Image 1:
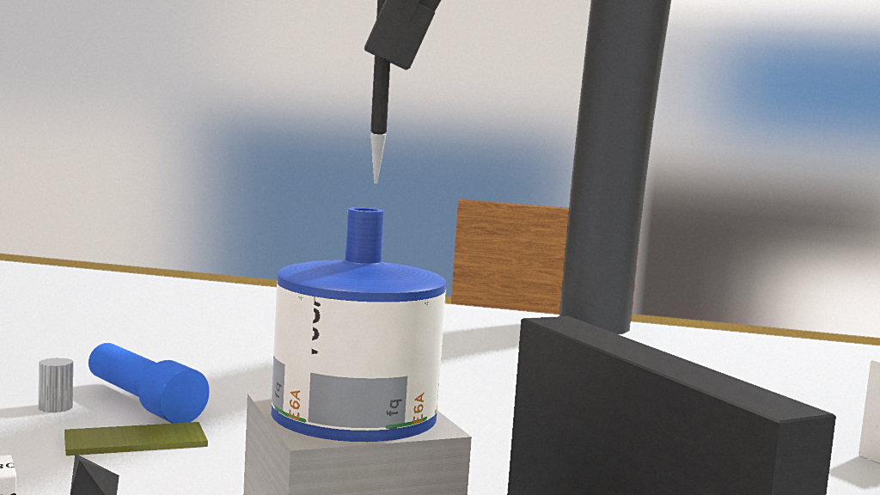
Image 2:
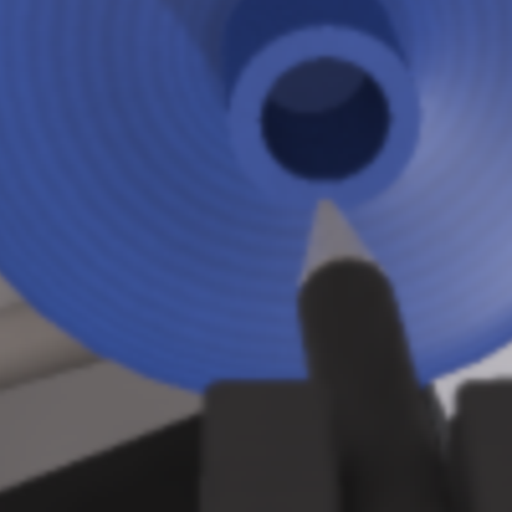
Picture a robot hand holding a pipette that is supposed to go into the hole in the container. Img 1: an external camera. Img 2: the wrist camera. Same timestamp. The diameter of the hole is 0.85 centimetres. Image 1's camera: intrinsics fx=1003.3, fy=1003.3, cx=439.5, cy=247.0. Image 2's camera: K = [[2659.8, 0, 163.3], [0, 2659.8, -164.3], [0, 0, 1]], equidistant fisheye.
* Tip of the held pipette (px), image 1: (375, 183)
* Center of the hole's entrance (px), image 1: (365, 209)
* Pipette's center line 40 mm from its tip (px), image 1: (382, 66)
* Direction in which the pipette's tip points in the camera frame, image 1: [-0.06, 0.99, 0.14]
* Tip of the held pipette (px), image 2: (325, 206)
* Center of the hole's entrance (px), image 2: (325, 120)
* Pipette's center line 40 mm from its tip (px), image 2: (379, 460)
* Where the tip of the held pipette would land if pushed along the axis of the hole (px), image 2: (316, 162)
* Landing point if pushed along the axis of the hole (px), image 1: (374, 210)
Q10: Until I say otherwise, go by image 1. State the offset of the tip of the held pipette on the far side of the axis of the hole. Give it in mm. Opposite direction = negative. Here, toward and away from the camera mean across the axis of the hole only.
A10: -0.5
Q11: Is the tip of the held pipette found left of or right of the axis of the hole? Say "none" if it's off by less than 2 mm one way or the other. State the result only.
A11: Right
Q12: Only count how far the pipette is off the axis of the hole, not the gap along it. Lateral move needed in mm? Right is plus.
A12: -2.9 mm
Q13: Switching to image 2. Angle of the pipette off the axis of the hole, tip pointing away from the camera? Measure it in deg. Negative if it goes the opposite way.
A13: 0
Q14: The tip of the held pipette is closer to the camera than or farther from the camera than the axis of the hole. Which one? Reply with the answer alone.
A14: Farther
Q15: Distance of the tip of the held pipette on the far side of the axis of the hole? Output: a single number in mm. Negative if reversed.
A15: 2.7
